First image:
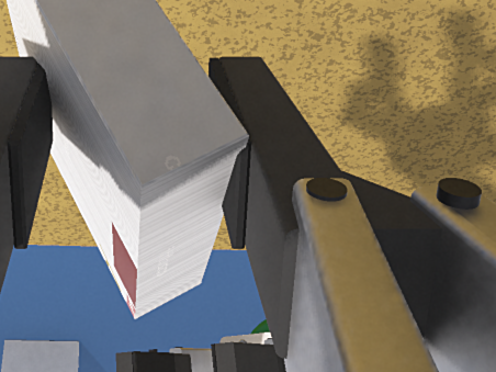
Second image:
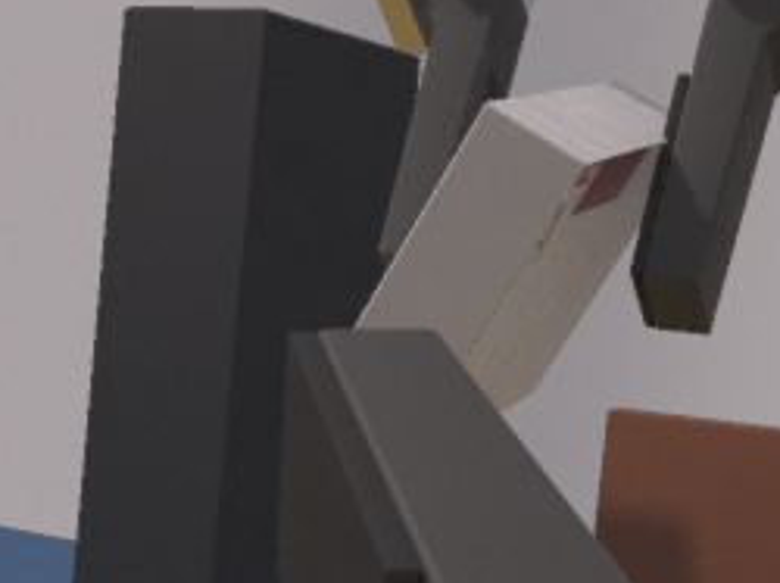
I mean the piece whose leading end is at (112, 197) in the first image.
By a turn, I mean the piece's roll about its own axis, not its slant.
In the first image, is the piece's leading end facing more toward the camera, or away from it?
Away

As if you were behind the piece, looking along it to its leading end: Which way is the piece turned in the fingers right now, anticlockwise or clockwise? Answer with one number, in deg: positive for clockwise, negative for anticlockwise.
-27.6

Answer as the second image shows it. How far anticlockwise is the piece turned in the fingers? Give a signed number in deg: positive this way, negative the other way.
-27.6
